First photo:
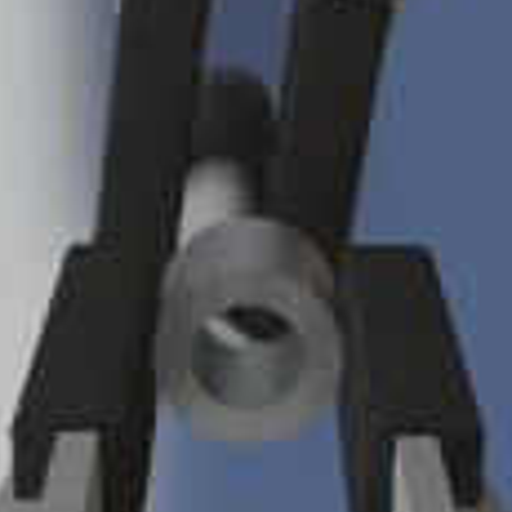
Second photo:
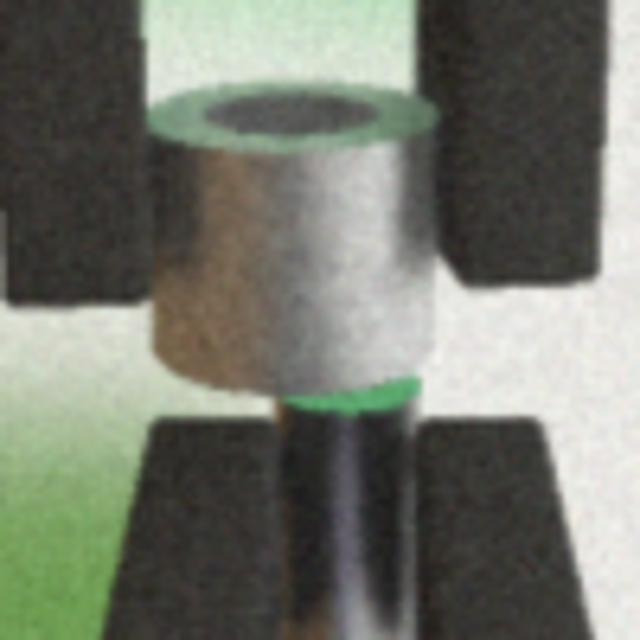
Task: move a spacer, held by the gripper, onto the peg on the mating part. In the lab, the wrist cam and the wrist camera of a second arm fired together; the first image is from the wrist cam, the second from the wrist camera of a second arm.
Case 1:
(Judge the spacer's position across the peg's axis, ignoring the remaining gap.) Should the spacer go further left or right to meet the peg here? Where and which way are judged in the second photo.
right
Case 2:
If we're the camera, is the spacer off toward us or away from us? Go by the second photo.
toward us
